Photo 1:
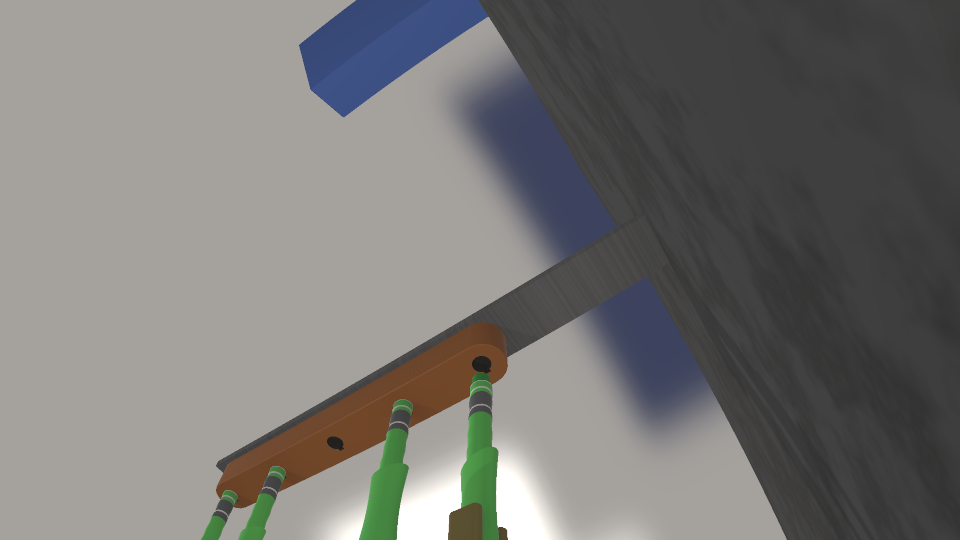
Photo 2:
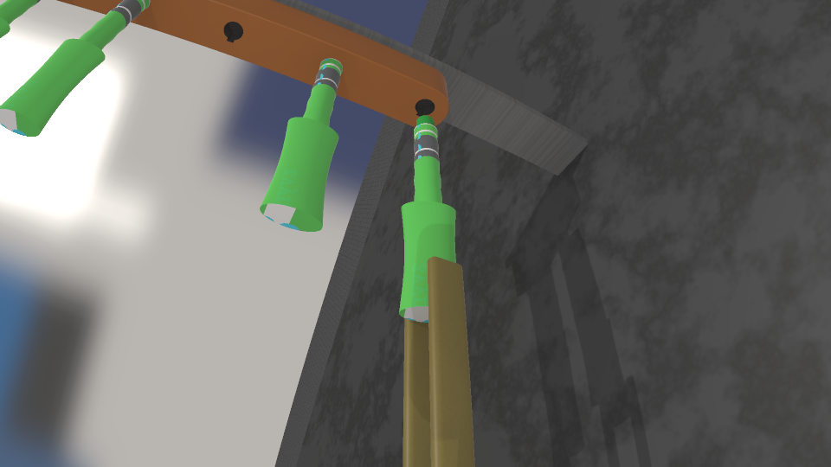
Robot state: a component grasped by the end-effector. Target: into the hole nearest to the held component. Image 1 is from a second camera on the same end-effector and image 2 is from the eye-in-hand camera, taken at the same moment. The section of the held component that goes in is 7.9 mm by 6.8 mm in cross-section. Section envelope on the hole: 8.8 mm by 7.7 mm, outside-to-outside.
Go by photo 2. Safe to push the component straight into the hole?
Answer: No. Turn the component 20 deg clockwise, as seen from its back end. Then slide it straight in.
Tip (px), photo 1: x=481, y=379
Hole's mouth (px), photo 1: x=481, y=364
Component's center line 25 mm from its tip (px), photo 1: x=480, y=420
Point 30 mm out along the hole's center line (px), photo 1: x=481, y=410
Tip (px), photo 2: x=425, y=122
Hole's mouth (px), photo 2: x=425, y=107
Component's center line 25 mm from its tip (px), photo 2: x=426, y=164
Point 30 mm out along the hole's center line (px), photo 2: x=426, y=154
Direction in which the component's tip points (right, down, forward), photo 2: [0.00, -0.75, 0.66]
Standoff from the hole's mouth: 11 mm
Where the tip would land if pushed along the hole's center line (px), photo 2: x=424, y=107
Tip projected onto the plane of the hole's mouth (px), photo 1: x=481, y=364

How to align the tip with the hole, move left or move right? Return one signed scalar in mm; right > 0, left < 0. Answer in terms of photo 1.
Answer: 0

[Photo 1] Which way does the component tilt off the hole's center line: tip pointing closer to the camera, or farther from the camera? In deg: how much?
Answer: 0 deg
